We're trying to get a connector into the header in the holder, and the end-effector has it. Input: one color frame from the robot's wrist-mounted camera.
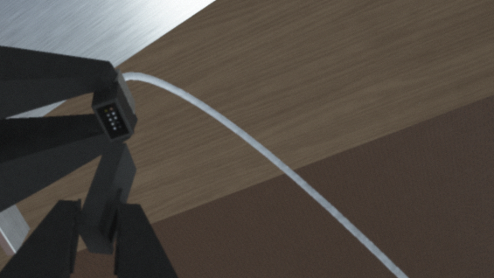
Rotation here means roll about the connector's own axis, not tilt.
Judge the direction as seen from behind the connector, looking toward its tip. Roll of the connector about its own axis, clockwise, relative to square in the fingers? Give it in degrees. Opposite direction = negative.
-18
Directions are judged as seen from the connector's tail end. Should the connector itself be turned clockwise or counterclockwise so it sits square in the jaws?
Clockwise
